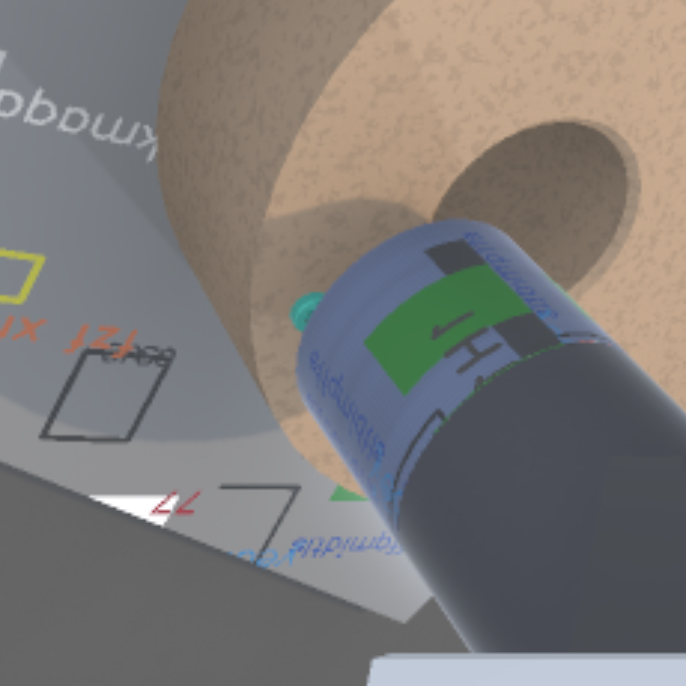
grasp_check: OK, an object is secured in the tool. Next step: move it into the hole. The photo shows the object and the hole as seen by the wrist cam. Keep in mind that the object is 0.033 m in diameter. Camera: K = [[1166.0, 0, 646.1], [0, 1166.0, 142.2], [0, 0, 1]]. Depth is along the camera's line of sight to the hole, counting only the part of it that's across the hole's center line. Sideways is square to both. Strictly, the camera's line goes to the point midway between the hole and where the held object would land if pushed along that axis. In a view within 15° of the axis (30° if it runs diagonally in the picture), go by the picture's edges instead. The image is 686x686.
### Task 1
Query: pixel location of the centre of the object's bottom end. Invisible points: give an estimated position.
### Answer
(417, 328)

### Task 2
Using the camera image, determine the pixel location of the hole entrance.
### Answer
(535, 230)

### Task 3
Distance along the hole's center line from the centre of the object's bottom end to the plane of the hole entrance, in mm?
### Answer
9 mm

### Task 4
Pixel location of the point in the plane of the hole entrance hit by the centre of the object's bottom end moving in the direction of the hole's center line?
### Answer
(387, 287)

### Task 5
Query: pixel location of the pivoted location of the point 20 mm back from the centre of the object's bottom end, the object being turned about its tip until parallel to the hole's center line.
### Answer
(492, 428)

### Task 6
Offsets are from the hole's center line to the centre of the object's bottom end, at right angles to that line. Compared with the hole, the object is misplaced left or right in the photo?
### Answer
Left

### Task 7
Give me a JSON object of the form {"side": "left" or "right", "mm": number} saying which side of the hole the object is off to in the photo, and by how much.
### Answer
{"side": "left", "mm": 20}

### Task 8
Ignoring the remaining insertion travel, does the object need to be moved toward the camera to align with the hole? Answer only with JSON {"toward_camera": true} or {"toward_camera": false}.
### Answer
{"toward_camera": false}

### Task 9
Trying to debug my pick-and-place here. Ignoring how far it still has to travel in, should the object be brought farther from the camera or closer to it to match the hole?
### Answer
Farther

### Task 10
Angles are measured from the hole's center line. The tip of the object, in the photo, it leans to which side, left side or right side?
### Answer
left

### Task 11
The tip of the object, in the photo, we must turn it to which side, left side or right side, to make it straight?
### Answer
right
